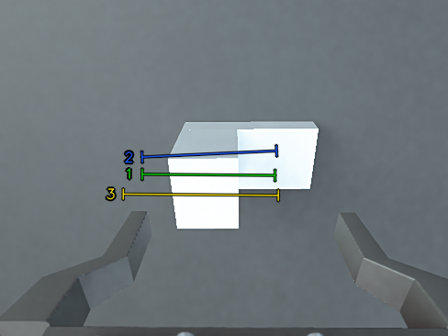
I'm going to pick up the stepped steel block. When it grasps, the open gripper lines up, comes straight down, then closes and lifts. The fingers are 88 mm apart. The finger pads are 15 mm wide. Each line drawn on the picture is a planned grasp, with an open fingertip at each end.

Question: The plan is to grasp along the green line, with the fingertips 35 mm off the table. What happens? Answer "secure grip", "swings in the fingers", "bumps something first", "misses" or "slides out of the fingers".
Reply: secure grip
